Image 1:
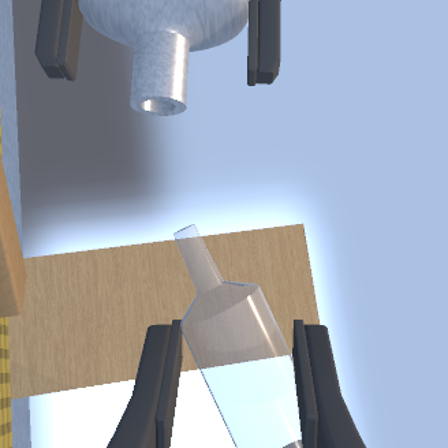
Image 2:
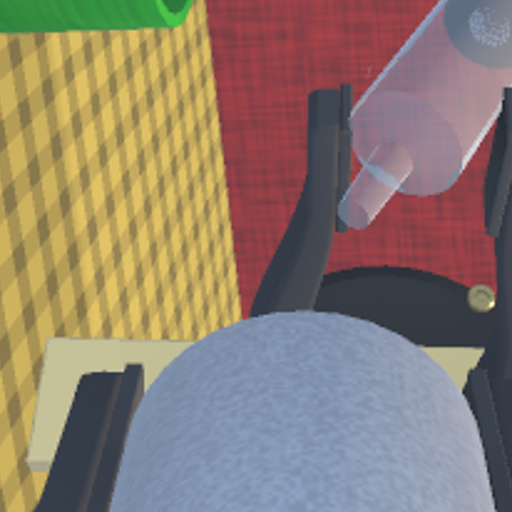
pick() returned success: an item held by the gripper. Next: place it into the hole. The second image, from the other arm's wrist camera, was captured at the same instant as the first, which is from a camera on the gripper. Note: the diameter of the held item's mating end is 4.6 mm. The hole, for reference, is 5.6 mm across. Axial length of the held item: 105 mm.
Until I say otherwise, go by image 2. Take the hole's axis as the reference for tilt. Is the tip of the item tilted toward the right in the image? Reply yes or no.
no

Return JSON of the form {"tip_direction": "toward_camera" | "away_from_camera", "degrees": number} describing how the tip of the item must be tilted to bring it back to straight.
{"tip_direction": "toward_camera", "degrees": 16}

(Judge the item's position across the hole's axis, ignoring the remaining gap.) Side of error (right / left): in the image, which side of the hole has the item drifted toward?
Right

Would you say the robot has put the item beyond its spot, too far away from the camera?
No

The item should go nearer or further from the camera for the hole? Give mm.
Further, 5 mm.

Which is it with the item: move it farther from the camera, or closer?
Move it farther from the camera, 5 mm.
